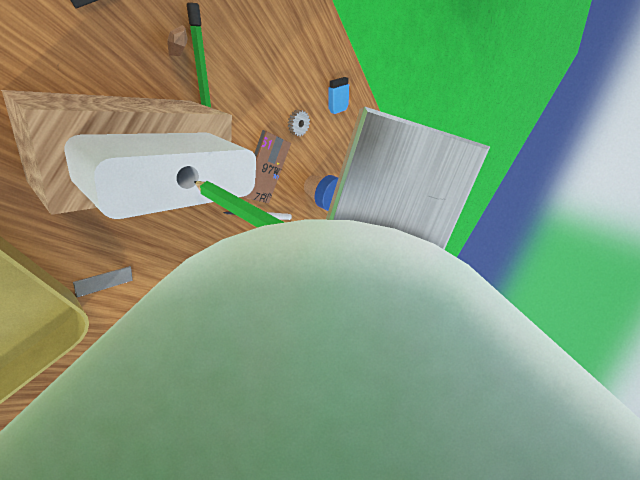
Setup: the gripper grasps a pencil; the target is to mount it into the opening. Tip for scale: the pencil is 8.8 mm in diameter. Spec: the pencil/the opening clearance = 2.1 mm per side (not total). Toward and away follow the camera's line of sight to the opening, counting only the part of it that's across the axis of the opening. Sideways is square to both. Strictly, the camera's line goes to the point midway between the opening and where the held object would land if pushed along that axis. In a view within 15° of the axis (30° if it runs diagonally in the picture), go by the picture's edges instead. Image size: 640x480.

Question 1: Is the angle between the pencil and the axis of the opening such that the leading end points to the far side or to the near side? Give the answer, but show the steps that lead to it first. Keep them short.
Leading end at (194, 181)
50 mm back along its center line: (255, 216)
If it were straight, that would be at (251, 216)
The difference has a component of 2.8 px to the far side
At about 1.62 px/mm, that's 2.8 / 1.62 = 1.7 mm
Its back end leans asin(1.7 / 50) = 2° that way, so its leading end points to the near side
Answer: Near side
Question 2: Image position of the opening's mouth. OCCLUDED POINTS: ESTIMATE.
(187, 177)
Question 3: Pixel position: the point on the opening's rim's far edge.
(196, 183)
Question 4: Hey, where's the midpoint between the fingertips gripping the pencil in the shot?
(320, 252)
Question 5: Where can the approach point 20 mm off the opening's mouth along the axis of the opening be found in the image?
(207, 189)
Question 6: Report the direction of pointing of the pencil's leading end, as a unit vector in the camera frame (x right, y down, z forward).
[-0.75, -0.41, 0.52]
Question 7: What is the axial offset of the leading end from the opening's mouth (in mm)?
8.8
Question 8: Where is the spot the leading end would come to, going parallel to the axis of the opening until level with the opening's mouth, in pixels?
(186, 176)
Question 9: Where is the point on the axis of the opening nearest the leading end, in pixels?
(196, 182)
